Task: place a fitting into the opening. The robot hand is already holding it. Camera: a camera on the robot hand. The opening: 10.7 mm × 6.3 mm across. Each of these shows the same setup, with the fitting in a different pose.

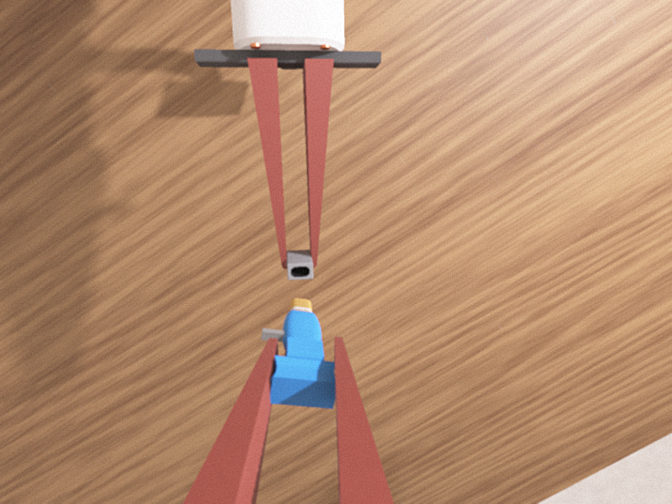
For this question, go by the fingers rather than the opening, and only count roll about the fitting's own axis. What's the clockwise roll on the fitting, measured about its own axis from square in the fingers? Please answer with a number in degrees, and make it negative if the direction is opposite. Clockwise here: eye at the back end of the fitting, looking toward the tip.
+11.8
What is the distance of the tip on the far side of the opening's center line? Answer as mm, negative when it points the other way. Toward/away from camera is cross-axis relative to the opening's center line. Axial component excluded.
+0.7
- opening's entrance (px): [300, 271]
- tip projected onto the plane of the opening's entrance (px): [297, 273]
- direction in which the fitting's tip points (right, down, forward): [-0.10, -0.38, 0.92]

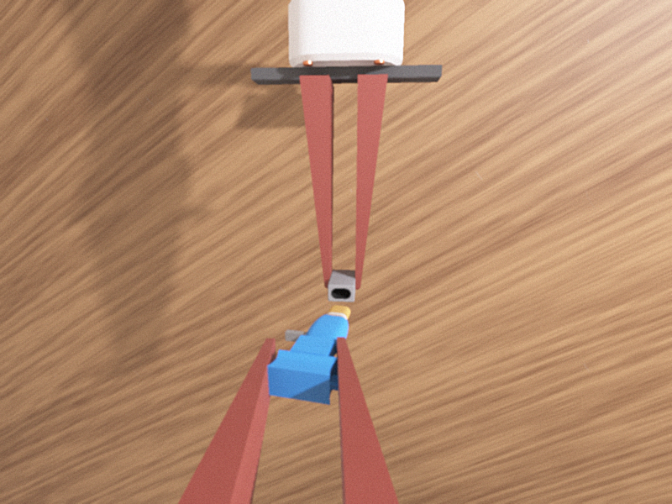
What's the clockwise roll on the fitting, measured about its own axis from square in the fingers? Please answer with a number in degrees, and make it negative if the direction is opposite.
+0.3
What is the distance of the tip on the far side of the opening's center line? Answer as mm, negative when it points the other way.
-4.0
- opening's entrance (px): [341, 293]
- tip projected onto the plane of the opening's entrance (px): [344, 287]
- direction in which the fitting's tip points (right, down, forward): [0.25, -0.28, 0.93]

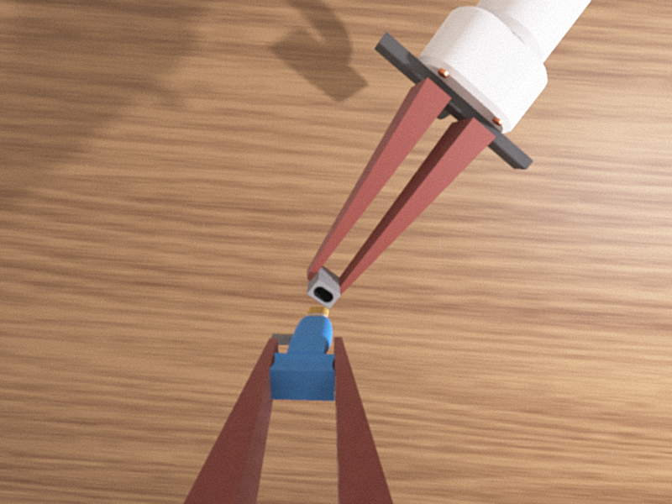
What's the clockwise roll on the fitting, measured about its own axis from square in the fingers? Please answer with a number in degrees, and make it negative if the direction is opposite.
+0.1
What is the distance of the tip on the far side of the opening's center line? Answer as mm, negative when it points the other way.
+3.1
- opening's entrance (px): [323, 294]
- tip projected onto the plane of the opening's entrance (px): [318, 300]
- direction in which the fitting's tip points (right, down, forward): [0.05, -0.27, 0.96]

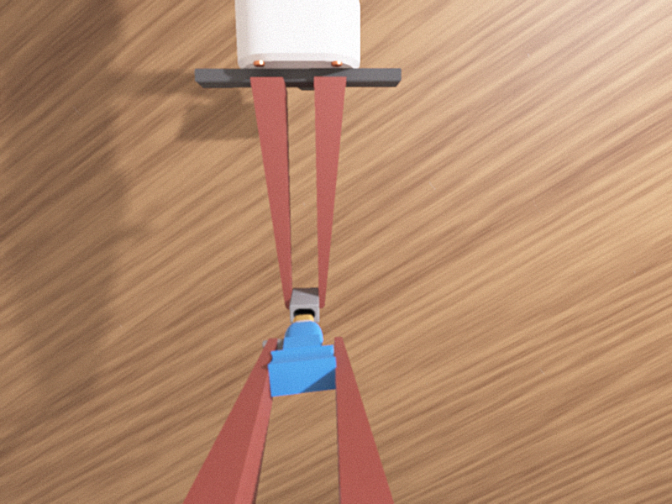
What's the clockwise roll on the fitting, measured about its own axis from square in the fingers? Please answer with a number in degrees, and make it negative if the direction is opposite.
-3.9
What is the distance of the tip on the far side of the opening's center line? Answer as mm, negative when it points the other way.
0.0
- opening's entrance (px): [304, 314]
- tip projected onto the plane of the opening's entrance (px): [303, 314]
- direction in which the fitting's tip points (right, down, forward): [-0.08, -0.15, 0.99]

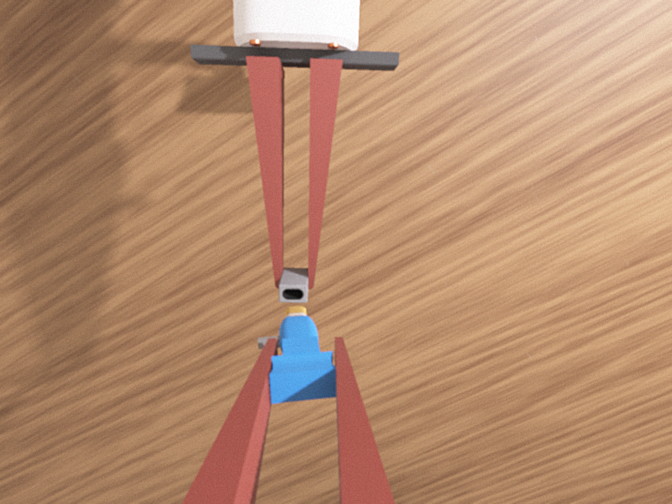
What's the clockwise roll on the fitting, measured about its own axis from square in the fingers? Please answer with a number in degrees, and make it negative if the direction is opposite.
-0.2
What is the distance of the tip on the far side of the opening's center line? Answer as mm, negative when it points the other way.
+1.4
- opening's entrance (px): [293, 294]
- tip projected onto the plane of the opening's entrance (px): [297, 297]
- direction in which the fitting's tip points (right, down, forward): [-0.14, -0.27, 0.95]

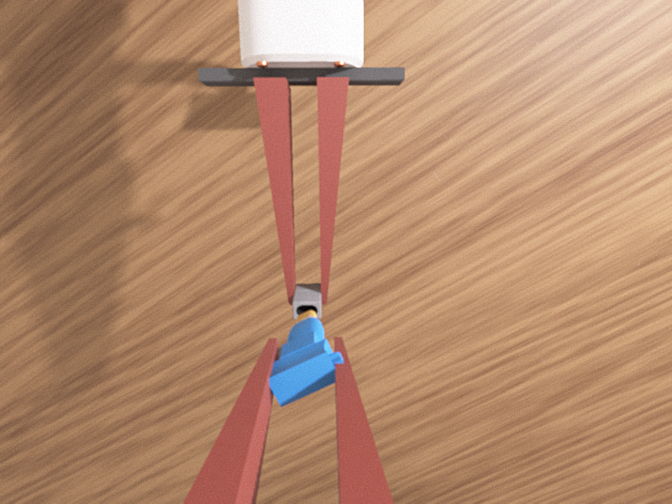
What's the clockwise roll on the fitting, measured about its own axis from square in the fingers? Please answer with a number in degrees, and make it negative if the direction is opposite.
-24.1
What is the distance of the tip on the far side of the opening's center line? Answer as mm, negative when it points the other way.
-2.6
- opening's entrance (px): [306, 310]
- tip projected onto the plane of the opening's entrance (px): [307, 306]
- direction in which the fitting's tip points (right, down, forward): [-0.06, -0.18, 0.98]

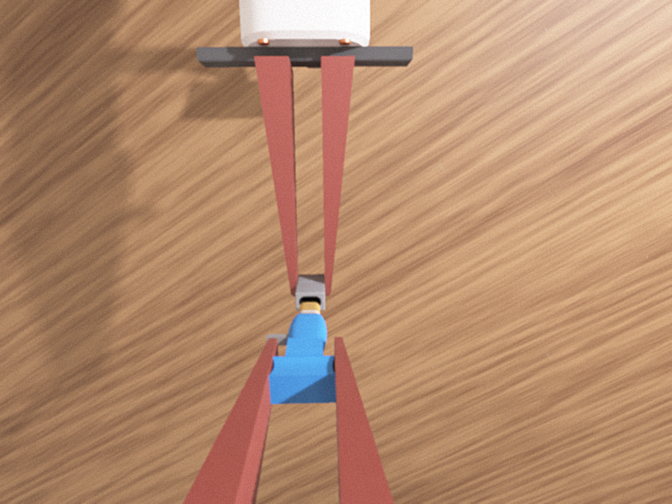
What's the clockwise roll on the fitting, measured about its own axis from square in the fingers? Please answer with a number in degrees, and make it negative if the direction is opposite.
0.0
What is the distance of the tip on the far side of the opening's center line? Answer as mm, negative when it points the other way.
0.0
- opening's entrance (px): [310, 302]
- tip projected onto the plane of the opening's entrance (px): [310, 302]
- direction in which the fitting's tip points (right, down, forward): [-0.02, -0.33, 0.94]

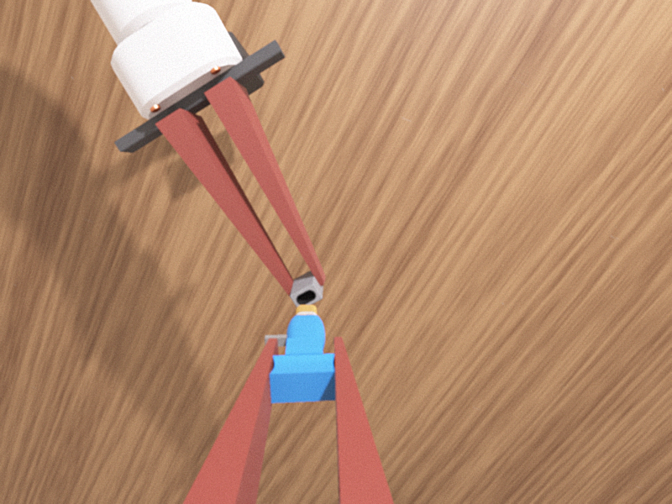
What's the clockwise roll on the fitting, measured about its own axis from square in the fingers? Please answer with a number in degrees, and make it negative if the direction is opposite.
0.0
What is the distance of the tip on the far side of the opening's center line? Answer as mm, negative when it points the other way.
-1.7
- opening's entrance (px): [306, 297]
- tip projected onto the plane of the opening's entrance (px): [308, 294]
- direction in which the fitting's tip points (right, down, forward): [-0.06, -0.29, 0.95]
